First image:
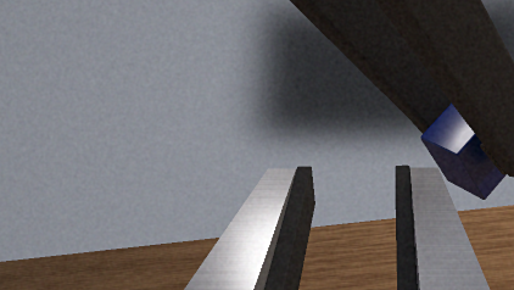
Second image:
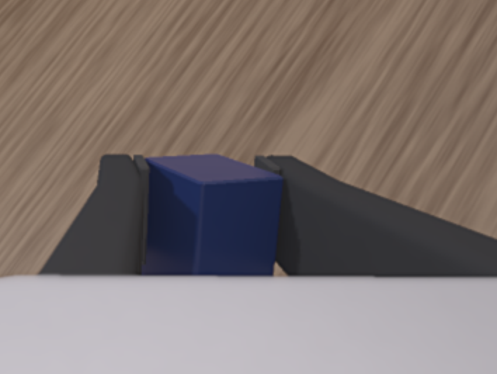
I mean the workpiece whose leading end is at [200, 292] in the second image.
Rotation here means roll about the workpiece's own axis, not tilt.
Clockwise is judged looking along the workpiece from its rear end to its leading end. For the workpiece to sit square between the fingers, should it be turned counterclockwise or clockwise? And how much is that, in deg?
20° clockwise
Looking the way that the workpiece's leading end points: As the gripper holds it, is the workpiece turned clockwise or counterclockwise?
Counterclockwise
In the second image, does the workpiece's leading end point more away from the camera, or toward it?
Away
